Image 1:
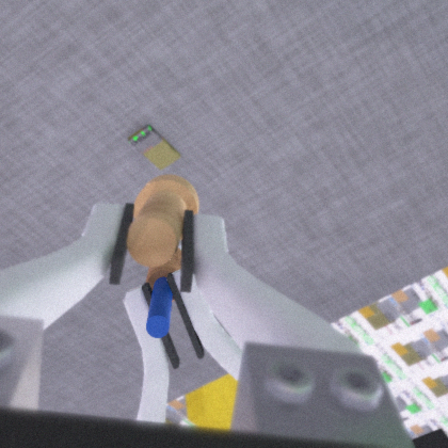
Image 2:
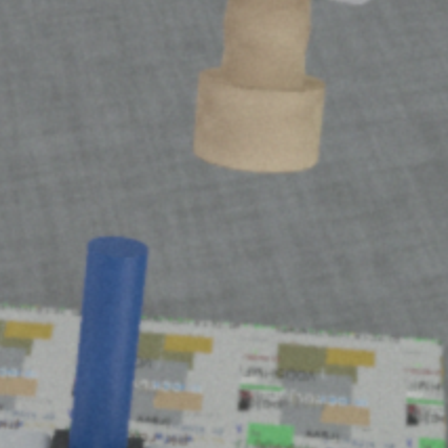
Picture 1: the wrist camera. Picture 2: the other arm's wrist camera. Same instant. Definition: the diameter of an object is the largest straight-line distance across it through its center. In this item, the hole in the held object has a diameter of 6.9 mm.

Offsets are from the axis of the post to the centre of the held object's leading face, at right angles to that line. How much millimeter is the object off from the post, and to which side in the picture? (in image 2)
14 mm to the right
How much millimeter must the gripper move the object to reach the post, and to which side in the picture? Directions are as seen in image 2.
14 mm to the left
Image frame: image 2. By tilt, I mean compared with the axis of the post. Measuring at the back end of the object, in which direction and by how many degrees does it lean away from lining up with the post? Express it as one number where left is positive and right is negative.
+2°
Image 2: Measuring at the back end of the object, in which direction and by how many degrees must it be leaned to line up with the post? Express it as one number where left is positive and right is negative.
-2°
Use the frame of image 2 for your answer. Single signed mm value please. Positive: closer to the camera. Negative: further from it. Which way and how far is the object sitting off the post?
-32
